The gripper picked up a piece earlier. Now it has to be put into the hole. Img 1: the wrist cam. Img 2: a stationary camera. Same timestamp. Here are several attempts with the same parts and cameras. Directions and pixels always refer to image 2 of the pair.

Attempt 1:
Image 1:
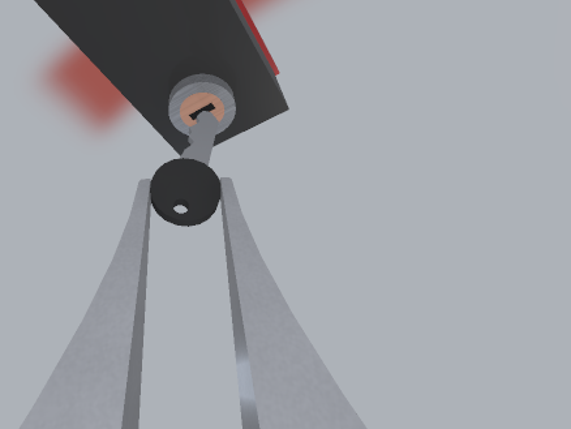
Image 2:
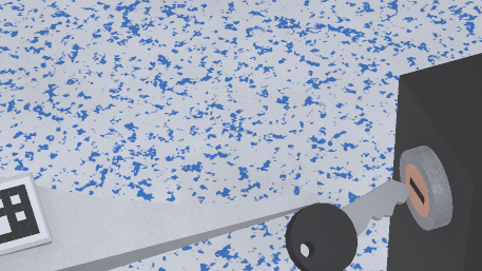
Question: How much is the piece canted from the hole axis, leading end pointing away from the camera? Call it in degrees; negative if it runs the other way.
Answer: 12
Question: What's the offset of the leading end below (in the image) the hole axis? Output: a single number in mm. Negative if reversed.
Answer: -1.2
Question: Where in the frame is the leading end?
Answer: [405, 189]
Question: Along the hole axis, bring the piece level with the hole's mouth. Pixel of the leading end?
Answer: [414, 186]
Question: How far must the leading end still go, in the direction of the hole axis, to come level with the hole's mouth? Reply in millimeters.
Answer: 2.6 mm

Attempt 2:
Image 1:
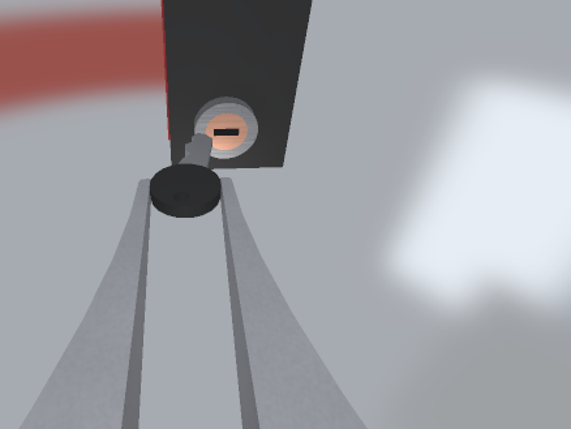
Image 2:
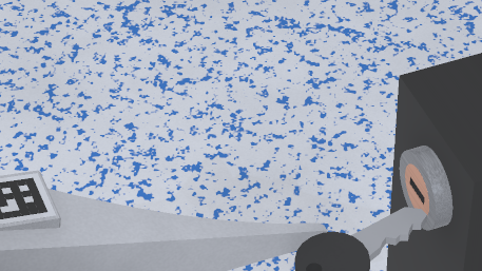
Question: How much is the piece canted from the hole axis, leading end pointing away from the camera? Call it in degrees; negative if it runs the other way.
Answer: 7
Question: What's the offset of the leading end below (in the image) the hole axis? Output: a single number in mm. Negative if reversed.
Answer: 6.6
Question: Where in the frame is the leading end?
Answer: [423, 215]
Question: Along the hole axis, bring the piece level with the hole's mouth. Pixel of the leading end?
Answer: [432, 212]
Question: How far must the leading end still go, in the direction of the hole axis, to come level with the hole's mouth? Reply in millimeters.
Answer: 2.4 mm

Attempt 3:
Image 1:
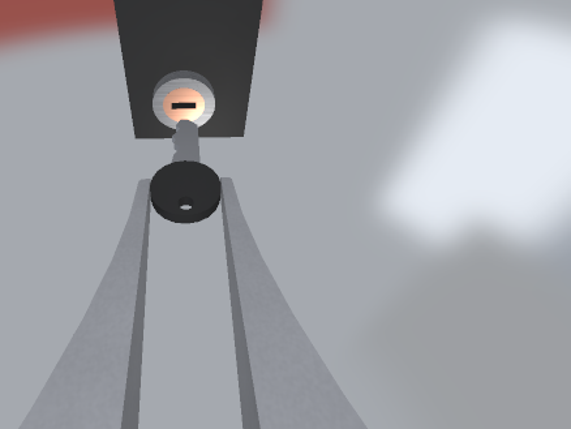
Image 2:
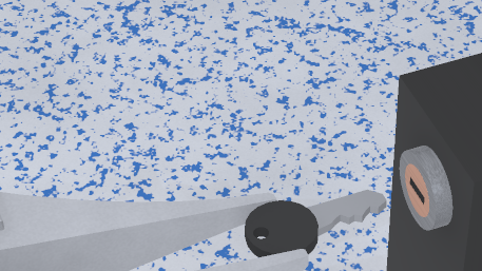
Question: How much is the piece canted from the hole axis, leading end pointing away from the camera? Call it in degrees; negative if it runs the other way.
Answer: 0
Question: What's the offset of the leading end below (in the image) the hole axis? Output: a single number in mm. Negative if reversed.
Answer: 0.0
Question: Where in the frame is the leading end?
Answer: [384, 200]
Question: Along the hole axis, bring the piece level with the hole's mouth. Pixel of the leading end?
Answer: [417, 190]
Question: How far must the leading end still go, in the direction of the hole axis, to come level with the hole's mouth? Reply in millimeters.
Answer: 9.4 mm
